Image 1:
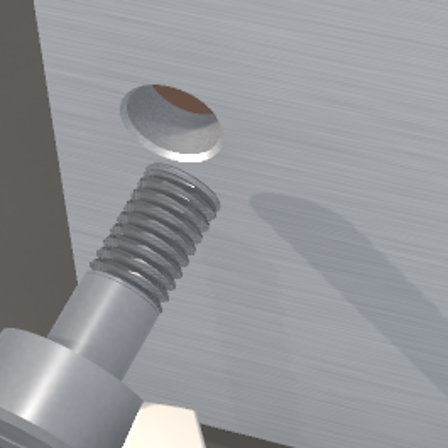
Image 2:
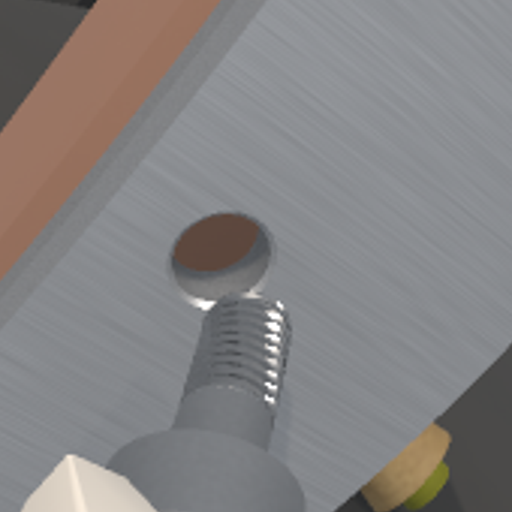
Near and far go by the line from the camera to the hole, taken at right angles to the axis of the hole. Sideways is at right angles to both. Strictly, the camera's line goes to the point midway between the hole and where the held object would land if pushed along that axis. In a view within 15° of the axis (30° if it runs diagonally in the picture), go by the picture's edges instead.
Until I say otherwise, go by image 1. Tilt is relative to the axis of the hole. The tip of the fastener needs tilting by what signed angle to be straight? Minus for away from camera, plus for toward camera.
-19°
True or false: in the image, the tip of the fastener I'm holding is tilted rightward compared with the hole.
True
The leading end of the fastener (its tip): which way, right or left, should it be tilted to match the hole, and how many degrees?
Left, 6°
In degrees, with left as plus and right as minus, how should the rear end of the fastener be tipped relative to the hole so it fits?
-6°
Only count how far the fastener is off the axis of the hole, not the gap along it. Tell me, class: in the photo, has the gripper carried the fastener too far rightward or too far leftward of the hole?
It has carried it too far rightward.
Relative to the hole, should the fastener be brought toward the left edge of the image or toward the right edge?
It should be brought toward the left edge.
